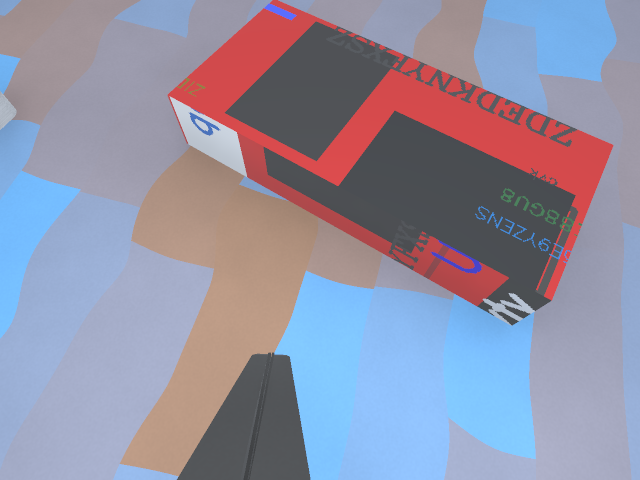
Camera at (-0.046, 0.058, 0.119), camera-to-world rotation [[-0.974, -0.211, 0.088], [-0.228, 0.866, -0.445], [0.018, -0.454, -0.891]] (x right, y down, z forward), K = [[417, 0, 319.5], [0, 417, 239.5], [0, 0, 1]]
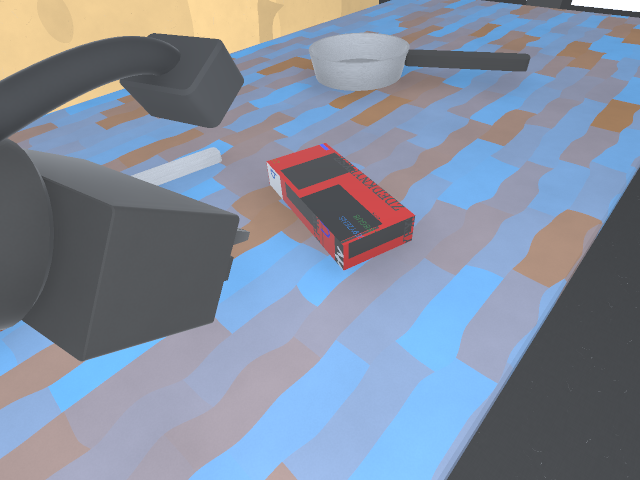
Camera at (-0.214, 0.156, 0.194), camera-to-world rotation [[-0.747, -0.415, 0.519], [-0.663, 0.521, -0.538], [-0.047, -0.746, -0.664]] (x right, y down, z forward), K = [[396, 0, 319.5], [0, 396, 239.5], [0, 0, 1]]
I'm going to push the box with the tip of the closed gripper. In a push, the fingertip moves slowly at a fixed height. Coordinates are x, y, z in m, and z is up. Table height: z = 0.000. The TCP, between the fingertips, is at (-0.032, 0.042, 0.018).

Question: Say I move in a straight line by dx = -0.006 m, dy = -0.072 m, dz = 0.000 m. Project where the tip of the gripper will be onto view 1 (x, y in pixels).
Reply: (354, 136)

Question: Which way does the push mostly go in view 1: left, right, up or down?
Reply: up

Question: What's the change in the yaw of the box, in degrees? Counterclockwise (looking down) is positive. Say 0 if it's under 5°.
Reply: -7
